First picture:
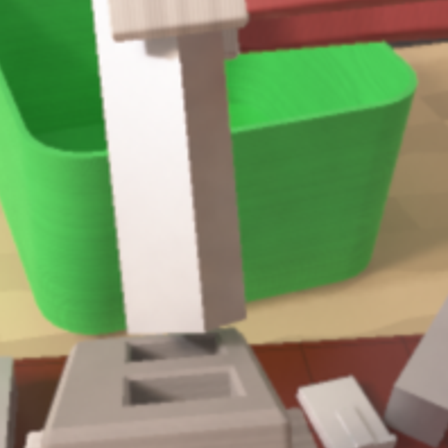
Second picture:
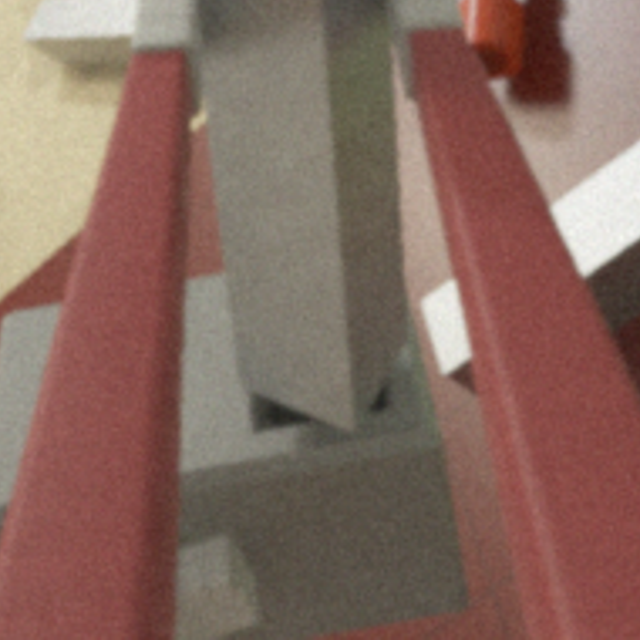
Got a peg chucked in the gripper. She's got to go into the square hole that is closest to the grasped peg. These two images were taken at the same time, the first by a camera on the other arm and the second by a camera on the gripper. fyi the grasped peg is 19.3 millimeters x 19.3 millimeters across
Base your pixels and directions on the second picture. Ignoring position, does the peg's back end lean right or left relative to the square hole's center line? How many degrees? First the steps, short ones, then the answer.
Tip at (324, 361)
50 mm back along its center line: (300, 91)
If it were straight, that would be at (267, 97)
The difference has a component of 34.1 px right
At about 7.27 px/mm, that's 34.1 / 7.27 = 4.7 mm
Its back end leans asin(4.7 / 50) = 5° that way, so its tip points left
=> right, 5°

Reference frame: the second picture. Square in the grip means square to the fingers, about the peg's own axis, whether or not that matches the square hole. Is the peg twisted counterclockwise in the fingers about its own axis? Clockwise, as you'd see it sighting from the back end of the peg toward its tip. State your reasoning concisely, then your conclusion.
Across its tip, its midline runs from (269, 340) to (382, 384)
Square in the fingers, that would run from (262, 366) to (387, 357)
So it's rolled about 31° clockwise
=> no

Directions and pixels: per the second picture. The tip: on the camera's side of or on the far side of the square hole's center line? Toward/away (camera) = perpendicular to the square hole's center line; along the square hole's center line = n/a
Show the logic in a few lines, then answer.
The second picture: tip at (324, 361), square hole at (314, 363)
The first picture: tip at (188, 326), square hole at (174, 346)
Let g be the gap along the axis, d the offset away from the second picture's camera, and s the offset to the right in the second picture
s ≈ 1.6 mm
In the second picture it looks -0.1 mm out along the axis: 0.68 g + 0.74 d = -0.1
In the first picture it looks 4.2 mm out along the axis: 0.97 g - 0.02 d + 0.23 s = 4.2
Solving: g = 3.9 mm, d = -3.7 mm
=> camera's side

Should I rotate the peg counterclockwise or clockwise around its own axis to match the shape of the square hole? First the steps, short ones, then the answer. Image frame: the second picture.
Across its tip, its midline runs from (269, 340) to (382, 384)
Matched to the square hole, that would run from (262, 368) to (387, 354)
So it's rolled about 34° clockwise
=> counterclockwise

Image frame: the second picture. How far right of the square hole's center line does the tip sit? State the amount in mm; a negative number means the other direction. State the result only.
1.6
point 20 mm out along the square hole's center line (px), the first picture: (166, 257)
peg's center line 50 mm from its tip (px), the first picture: (166, 96)
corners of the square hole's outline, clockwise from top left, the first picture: (130, 341), (214, 333), (222, 352), (129, 361)
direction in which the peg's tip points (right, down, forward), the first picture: [0.10, 0.99, 0.13]
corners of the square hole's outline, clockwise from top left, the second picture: (248, 326), (367, 304), (386, 404), (257, 428)
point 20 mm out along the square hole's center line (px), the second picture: (293, 267)
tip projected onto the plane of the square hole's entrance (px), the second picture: (328, 379)
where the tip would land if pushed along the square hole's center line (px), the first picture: (189, 343)
